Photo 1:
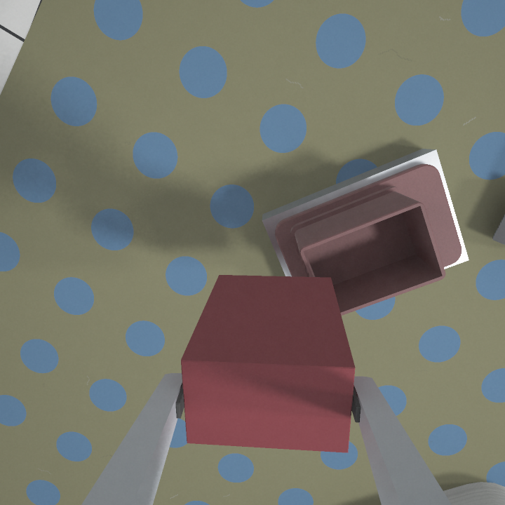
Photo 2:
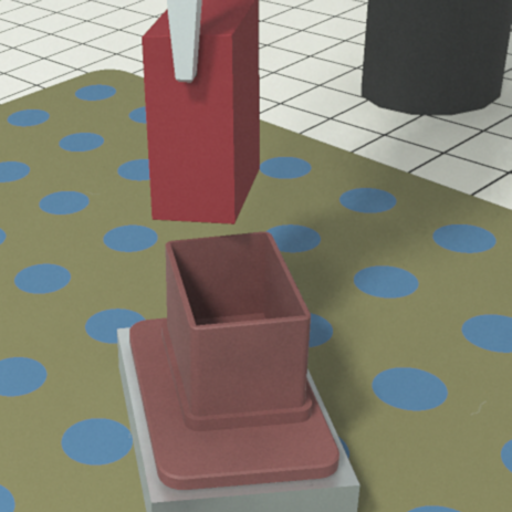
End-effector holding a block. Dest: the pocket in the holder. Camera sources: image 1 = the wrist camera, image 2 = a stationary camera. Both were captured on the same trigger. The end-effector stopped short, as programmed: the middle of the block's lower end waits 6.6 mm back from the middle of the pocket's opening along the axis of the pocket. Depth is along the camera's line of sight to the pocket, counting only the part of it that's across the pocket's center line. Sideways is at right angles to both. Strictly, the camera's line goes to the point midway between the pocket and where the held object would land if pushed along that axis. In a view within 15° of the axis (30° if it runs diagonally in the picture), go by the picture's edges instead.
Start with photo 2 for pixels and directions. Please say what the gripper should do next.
Swing the block's back end 3° toward the camera, pivoting on its leading end. Turn it 23° counterclockwise, as seen from its back end. Move the block 8.5 mm right and 43.8 mm toward the camera. Then slide it straight in.
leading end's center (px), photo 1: (274, 306)
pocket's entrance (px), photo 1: (372, 263)
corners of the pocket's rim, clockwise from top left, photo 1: (303, 251), (420, 205), (442, 275), (329, 316)
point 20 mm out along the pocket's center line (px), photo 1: (386, 279)
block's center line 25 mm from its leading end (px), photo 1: (271, 337)
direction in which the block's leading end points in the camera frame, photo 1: [0.08, -0.31, 0.95]
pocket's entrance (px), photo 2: (233, 276)
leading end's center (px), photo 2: (207, 193)
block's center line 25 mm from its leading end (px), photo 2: (205, 125)
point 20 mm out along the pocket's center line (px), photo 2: (234, 220)
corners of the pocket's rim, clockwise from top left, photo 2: (169, 242), (266, 233), (305, 315), (196, 325)
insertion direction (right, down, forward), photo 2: [0.11, 0.84, 0.53]
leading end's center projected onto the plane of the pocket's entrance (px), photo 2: (207, 210)
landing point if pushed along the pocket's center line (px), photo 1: (273, 300)
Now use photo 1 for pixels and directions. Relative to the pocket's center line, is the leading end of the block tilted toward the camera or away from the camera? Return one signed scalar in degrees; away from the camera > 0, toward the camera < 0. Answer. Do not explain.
-1
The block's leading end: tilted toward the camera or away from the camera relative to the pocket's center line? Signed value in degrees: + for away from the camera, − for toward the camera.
-1
